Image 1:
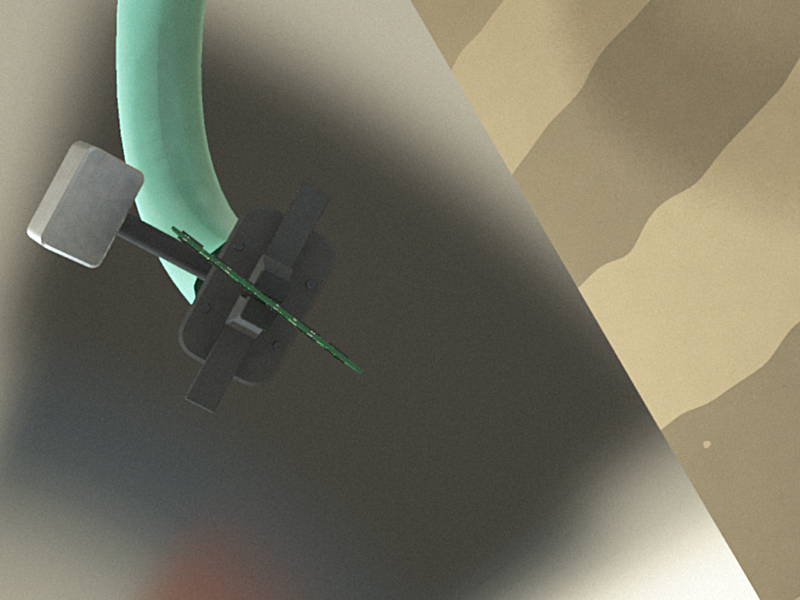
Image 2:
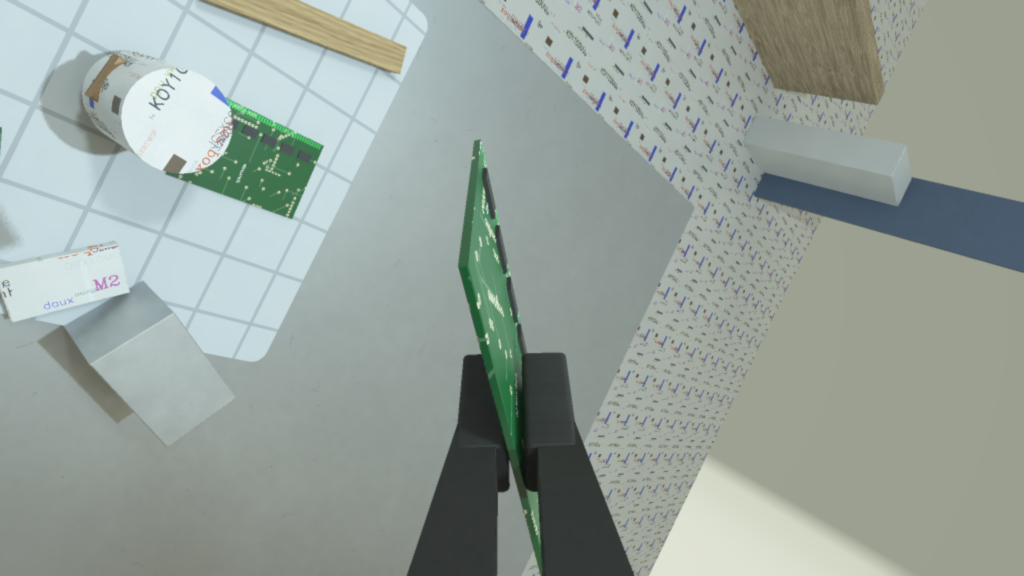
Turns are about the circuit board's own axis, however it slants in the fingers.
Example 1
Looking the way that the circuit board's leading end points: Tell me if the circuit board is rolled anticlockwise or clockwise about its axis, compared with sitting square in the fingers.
anticlockwise

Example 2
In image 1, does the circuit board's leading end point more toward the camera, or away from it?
toward

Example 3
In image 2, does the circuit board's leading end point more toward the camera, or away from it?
away

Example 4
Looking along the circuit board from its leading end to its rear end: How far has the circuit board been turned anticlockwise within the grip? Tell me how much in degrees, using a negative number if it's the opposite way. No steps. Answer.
-9
